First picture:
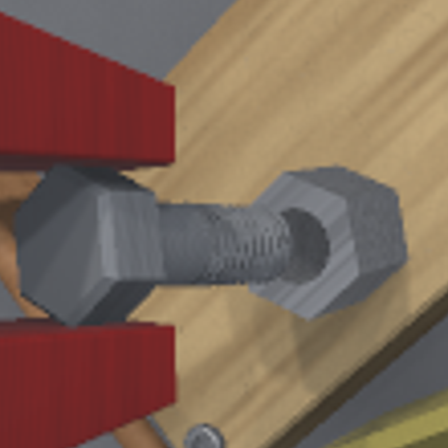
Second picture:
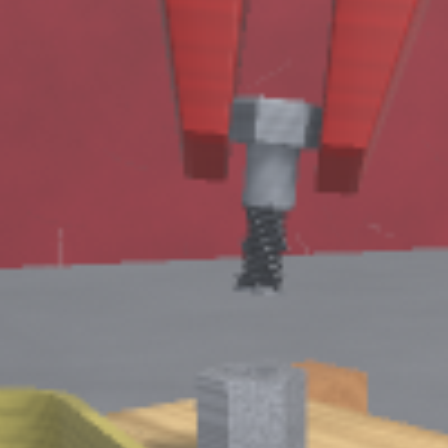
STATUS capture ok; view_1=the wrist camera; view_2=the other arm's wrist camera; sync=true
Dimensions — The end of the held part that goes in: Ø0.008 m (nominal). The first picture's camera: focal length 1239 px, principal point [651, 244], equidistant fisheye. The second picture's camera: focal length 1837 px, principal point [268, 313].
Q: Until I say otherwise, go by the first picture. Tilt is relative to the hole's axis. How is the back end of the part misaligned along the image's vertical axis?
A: Tilted up
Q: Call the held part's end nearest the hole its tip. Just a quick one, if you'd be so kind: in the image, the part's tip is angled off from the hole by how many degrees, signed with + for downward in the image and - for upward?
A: +7.7°
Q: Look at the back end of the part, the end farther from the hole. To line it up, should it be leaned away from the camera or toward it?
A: Toward it
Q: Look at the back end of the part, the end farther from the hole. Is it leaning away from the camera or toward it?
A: Away
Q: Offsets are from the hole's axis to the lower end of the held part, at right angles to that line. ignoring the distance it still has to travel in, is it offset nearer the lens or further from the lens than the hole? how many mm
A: nearer the lens, 3.5 mm
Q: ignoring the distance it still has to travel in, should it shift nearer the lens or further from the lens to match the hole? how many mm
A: further from the lens, 3.5 mm
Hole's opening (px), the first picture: [296, 246]
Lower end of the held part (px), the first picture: [262, 244]
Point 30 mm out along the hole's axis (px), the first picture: [135, 285]
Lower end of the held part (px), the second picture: [259, 292]
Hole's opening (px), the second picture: [250, 371]
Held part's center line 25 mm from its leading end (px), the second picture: [276, 123]
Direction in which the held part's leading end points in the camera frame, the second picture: [-0.10, 0.99, 0.04]
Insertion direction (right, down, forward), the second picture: [0.02, 0.99, 0.16]
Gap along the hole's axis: 12.5 mm
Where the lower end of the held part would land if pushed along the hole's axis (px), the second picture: [260, 375]
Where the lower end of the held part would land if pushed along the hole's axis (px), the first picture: [321, 231]
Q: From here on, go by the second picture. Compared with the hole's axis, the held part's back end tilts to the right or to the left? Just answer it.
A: Right
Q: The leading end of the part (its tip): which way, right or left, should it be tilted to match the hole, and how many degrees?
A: Right, 6.7°
